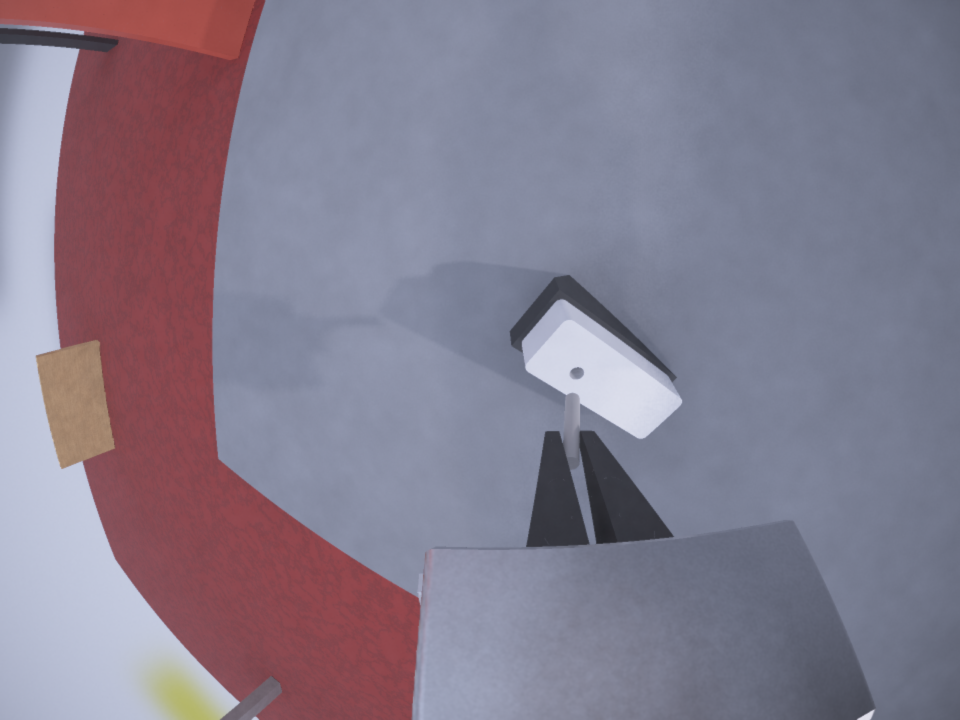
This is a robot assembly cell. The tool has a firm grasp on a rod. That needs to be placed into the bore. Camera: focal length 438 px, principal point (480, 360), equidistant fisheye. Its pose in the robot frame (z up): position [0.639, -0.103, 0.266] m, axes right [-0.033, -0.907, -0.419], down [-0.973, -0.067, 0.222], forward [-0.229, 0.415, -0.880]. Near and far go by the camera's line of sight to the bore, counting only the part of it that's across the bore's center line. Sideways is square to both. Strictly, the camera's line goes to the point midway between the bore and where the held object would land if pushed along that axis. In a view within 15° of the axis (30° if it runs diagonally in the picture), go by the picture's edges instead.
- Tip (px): (572, 398)
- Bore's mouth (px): (576, 373)
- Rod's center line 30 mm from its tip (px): (571, 451)
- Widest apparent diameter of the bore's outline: 15 px
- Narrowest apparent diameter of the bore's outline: 12 px
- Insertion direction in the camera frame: [0.00, -0.54, 0.84]
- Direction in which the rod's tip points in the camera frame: [0.19, -0.48, 0.86]
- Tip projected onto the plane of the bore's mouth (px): (563, 366)
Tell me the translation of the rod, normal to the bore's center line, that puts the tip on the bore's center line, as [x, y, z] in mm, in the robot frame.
[-3.6, -5.0, -3.7]
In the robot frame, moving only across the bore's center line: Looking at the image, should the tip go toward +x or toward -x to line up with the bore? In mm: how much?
-x, 3.6 mm
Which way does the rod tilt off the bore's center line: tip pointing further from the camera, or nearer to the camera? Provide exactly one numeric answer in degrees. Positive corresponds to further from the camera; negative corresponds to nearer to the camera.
+7
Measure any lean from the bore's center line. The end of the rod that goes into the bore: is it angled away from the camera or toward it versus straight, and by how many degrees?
Away from the camera, 7°
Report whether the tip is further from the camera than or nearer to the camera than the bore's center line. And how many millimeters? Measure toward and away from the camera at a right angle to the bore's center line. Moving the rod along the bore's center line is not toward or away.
Nearer, 5.6 mm
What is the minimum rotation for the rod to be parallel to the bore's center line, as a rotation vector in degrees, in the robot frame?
[10, -5, 2]
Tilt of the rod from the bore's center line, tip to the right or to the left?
Right
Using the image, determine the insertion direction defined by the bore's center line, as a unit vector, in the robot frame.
[0.34, 0.39, -0.86]
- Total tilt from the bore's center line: 11°
